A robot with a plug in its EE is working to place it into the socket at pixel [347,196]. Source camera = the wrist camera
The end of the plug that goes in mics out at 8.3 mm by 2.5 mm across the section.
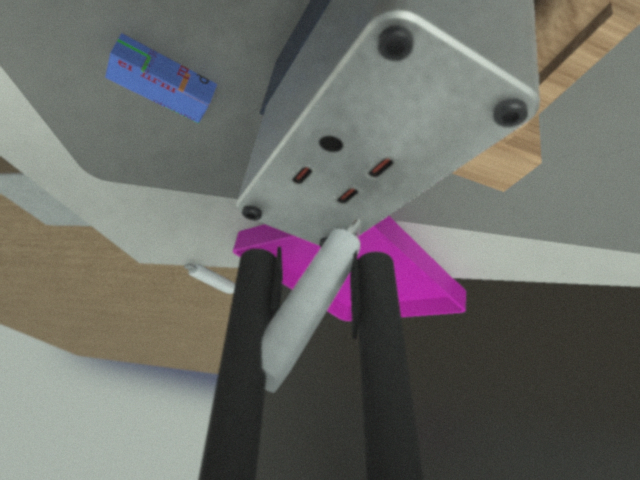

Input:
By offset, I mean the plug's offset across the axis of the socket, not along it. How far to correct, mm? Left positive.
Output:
3.9 mm
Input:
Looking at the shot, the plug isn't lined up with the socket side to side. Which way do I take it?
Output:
Left
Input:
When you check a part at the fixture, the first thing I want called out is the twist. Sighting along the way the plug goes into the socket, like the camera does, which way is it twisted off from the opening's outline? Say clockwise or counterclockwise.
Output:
counterclockwise
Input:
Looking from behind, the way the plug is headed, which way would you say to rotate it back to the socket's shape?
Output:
Clockwise.
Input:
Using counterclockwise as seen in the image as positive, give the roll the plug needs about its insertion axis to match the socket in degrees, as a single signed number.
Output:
-26
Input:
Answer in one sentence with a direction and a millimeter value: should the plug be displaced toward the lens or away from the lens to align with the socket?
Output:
It should be displaced 6.4 mm toward the lens.
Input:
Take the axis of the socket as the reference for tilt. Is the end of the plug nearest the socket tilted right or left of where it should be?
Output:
right
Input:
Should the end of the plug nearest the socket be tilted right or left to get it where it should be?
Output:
left
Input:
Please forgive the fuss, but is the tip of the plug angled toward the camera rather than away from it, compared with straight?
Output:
No
